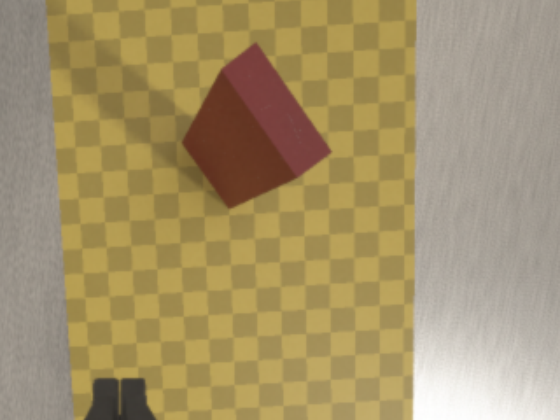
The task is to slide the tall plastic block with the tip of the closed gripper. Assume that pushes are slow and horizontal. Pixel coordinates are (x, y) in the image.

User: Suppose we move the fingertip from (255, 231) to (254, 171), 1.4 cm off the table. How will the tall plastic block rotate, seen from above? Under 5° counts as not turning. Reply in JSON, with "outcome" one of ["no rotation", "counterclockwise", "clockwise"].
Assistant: {"outcome": "counterclockwise"}
